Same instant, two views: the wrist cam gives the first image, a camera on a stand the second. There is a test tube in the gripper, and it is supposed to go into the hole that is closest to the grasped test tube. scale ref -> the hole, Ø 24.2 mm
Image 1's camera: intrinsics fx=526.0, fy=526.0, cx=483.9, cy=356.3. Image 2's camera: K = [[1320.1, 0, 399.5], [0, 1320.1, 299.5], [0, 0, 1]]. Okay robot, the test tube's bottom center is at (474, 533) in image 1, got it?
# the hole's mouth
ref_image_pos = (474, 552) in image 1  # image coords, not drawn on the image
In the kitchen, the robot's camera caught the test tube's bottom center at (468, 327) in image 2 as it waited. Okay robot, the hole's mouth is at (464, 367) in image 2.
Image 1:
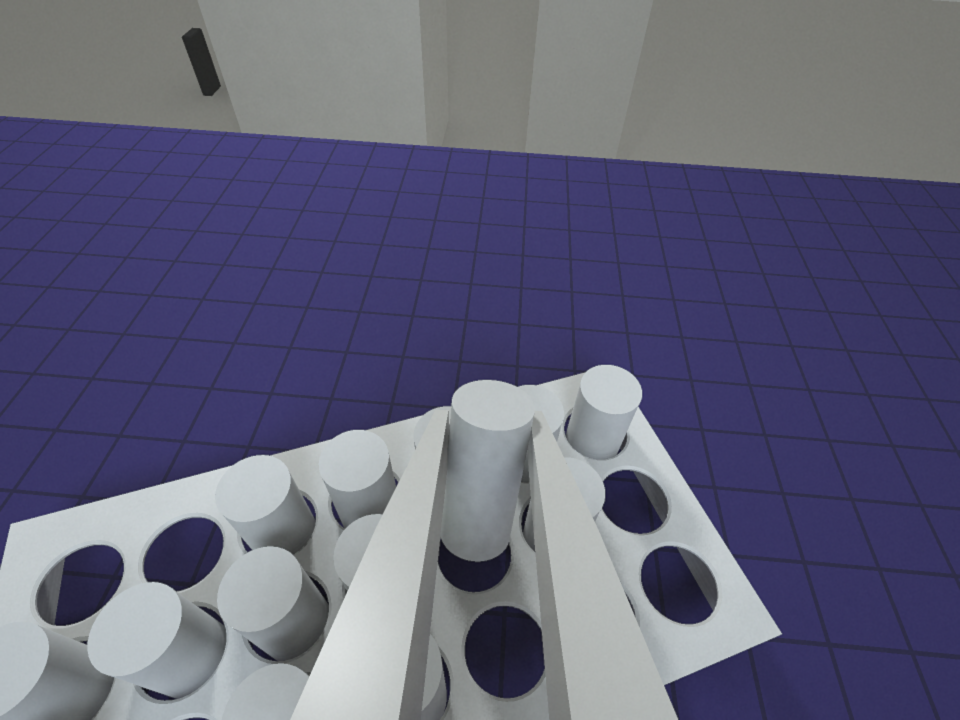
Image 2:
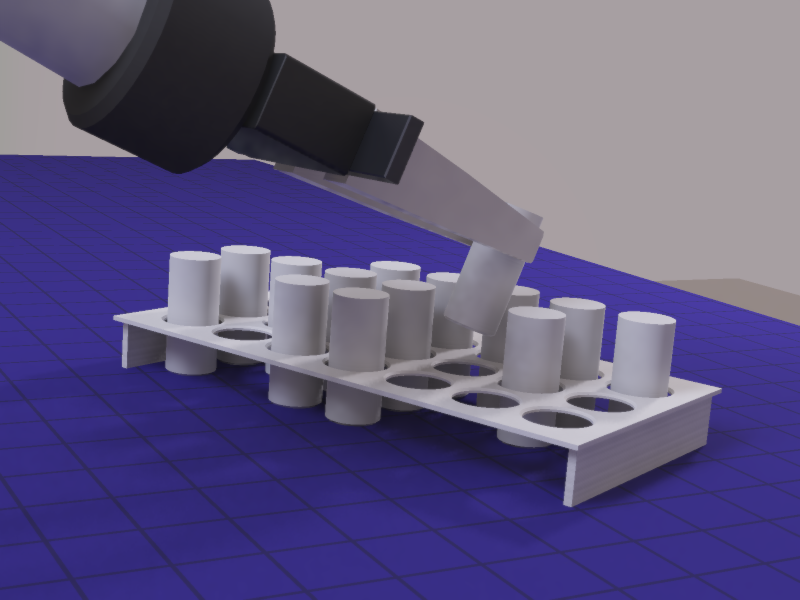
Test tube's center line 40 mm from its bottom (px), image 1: (489, 430)
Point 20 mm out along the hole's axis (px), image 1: (475, 527)
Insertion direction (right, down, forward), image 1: [-0.03, 0.64, 0.77]
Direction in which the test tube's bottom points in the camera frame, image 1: [-0.11, 0.85, 0.52]
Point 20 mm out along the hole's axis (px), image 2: (469, 316)
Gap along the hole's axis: 15.7 mm
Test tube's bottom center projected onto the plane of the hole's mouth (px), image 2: (464, 367)
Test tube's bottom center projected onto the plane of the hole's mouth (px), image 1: (474, 552)

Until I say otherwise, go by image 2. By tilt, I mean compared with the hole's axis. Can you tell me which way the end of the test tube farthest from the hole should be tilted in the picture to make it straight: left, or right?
Left

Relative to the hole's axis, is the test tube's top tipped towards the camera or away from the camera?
Away
